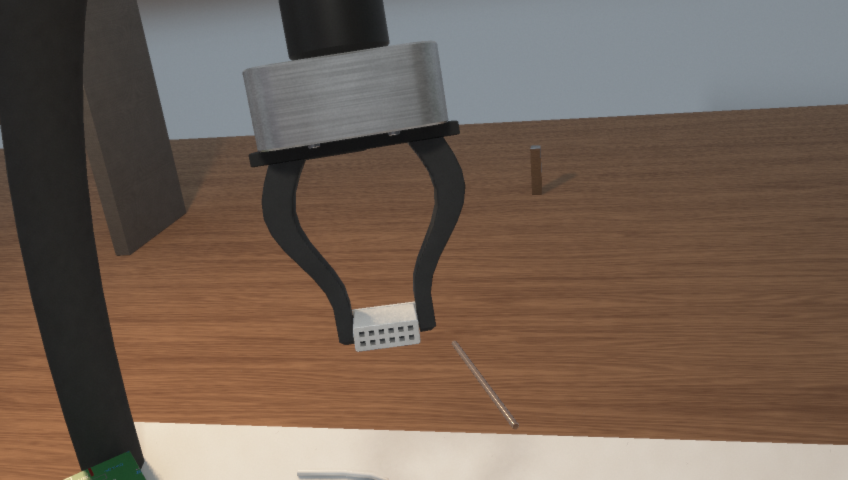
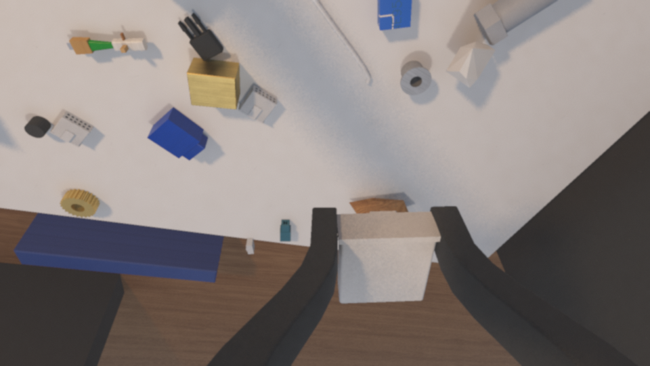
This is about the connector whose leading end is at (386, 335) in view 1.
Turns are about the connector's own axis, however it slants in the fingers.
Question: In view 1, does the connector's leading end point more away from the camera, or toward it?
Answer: toward
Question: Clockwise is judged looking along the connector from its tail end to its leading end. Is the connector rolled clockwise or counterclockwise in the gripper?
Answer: counterclockwise
